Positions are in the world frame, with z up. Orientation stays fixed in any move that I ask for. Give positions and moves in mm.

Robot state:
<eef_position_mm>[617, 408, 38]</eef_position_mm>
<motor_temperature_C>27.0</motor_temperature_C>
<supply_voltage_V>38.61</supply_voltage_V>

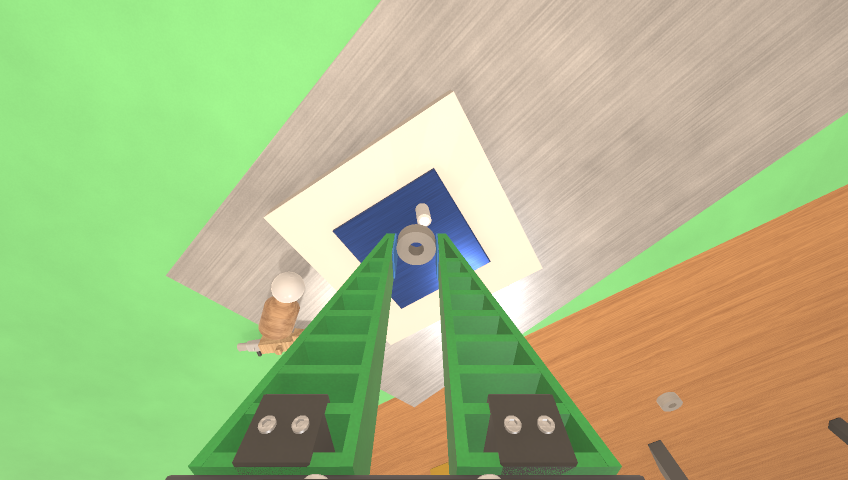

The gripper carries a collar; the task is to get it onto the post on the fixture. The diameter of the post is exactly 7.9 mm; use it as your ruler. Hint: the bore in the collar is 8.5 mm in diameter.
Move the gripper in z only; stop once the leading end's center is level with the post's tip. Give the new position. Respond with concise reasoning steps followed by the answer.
Now at [617, 408, 38]
Move by [0, 0, -1]
x: 617 + 0 = 617
y: 408 + 0 = 408
z: 38 - 1 = 37
=> [617, 408, 37]
